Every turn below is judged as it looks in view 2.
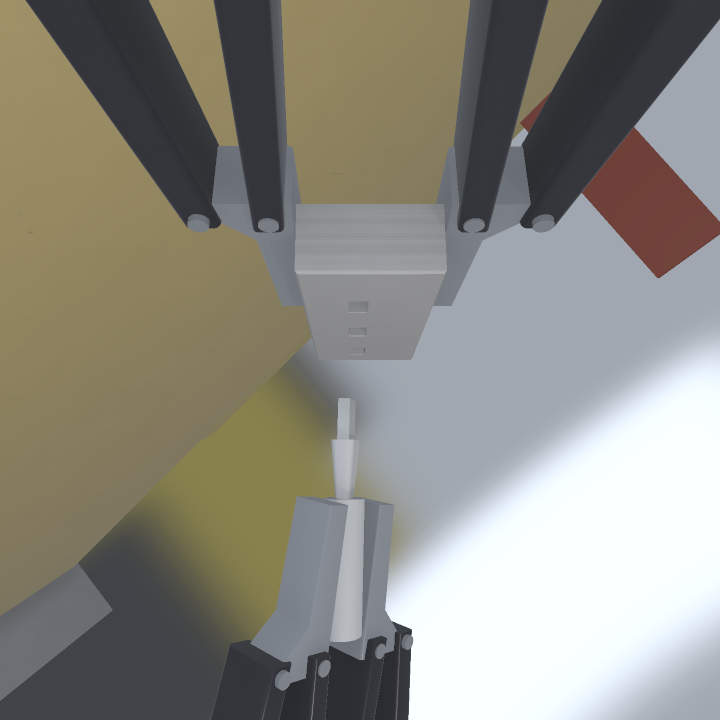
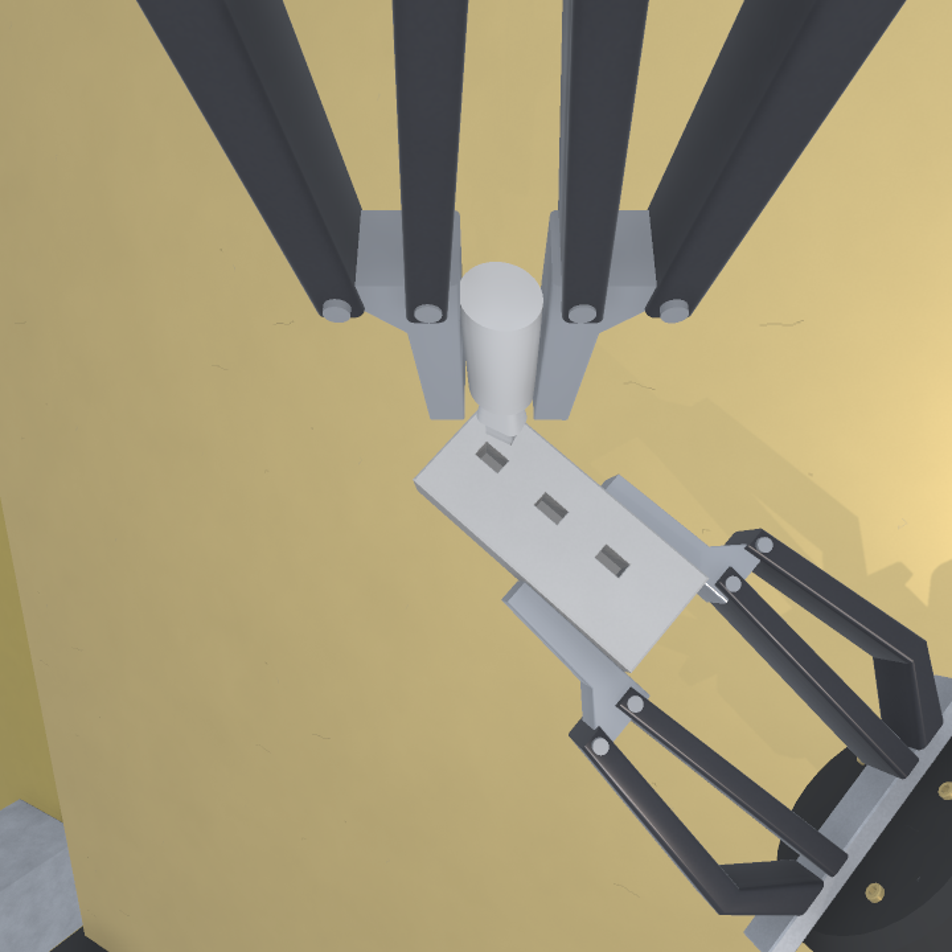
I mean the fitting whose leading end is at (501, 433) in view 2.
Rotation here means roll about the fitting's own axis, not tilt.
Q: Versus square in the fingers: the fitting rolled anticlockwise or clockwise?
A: Clockwise
